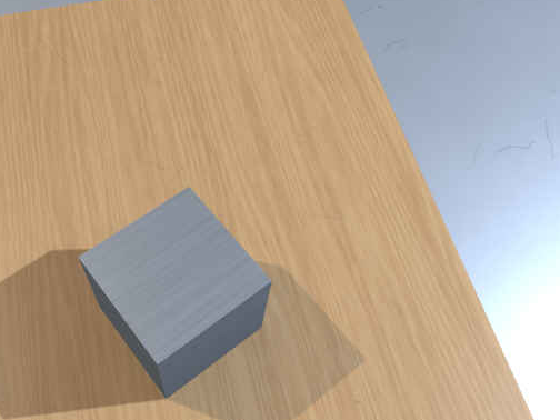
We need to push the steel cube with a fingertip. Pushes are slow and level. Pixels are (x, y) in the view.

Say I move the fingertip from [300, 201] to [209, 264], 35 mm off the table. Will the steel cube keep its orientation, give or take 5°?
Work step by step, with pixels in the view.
In the view, it goes mostly left.
The center of mass is at [177, 295]. Projected to the push's height, it's at [176, 287].
The push's line passes through the center of mass.
Pushing left, through the center of mass, slides it with almost no turn.
Answer: Yes
